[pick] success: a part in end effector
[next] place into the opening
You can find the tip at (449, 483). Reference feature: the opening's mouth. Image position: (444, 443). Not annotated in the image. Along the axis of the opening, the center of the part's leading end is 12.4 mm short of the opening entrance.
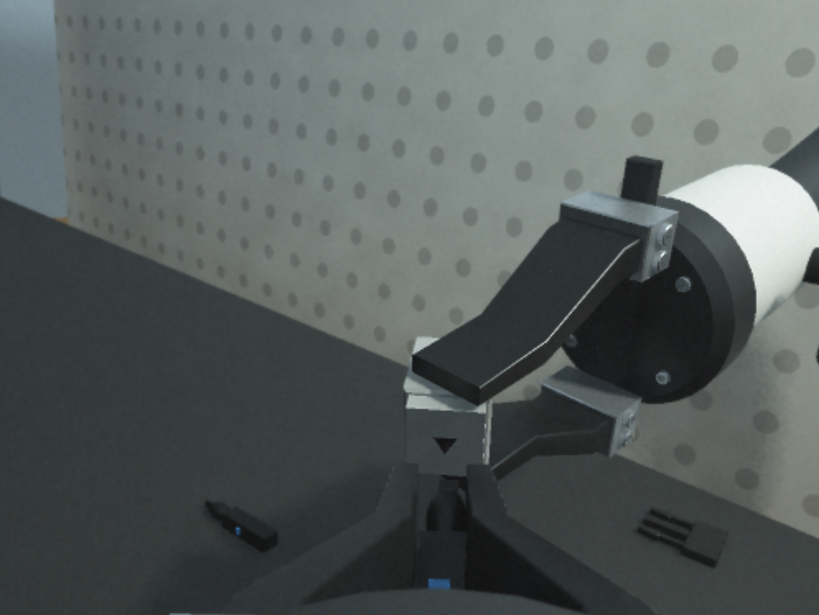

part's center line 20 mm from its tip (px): (444, 546)
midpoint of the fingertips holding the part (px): (441, 511)
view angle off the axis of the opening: 38°
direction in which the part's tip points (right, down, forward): [0.09, -0.52, 0.85]
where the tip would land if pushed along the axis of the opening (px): (453, 450)
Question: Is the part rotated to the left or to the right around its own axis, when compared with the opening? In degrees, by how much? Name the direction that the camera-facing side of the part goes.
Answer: Hard to tell from this view: somewhere between 7° left and 21° right. I'd look again from closer, or from another side.
